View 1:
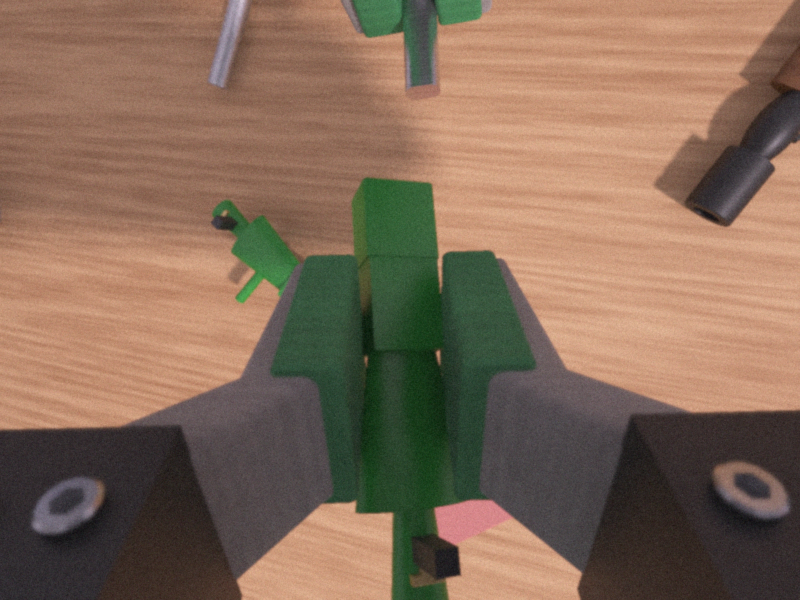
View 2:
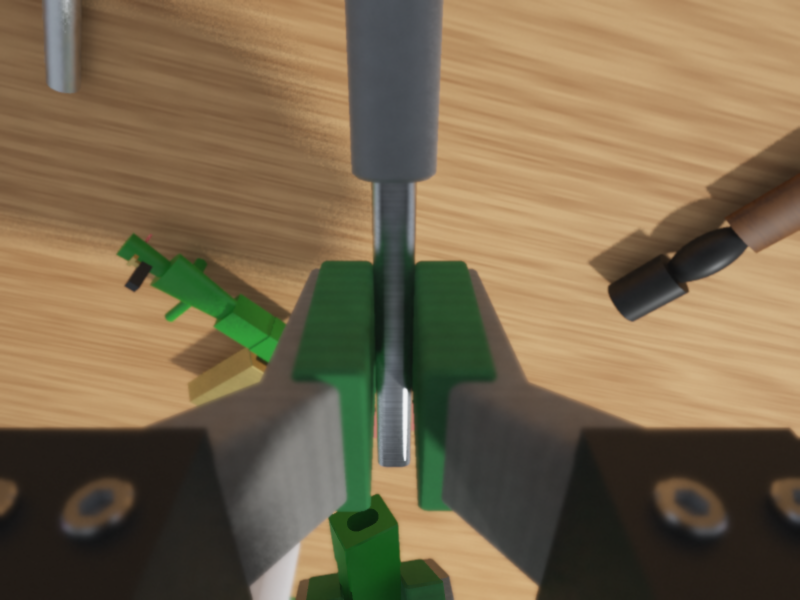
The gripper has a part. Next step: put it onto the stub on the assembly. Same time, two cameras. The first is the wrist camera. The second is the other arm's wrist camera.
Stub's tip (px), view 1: (422, 92)
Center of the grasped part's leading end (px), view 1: (390, 191)
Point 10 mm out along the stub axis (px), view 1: (425, 147)
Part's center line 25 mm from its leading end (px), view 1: (401, 345)
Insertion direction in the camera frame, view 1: [-0.02, -0.97, 0.22]
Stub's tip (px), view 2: (394, 459)
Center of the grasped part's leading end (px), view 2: (362, 519)
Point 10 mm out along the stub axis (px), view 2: (394, 499)
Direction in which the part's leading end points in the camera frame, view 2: [-0.04, -0.88, -0.47]
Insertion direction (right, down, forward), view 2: [0.00, -0.88, -0.47]
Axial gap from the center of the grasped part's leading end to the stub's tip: 16.5 mm
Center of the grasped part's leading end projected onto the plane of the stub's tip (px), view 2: (360, 456)
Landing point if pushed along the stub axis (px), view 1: (388, 100)

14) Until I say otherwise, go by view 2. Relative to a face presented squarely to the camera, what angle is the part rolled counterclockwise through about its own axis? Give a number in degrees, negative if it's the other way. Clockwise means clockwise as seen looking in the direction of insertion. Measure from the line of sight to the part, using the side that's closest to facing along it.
-20

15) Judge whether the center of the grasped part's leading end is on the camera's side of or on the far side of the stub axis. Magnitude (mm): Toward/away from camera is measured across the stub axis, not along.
1.1 mm to the far side

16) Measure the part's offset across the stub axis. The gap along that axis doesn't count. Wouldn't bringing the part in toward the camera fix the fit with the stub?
Yes

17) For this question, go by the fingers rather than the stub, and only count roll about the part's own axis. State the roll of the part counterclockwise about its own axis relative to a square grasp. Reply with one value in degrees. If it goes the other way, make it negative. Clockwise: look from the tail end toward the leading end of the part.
-18

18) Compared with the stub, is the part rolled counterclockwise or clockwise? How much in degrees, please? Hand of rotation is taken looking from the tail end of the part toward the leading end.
29° clockwise

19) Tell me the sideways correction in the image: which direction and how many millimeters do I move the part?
Right, 5.9 mm

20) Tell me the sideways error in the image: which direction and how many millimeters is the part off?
Left, 5.9 mm

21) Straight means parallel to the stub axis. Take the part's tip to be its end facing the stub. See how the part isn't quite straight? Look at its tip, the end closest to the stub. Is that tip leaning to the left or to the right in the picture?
Left

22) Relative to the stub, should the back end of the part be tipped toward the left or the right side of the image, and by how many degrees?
Toward the left side, 3 degrees

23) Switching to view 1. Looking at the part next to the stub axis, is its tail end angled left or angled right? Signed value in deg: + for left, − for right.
-3

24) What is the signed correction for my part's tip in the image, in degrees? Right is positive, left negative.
3°
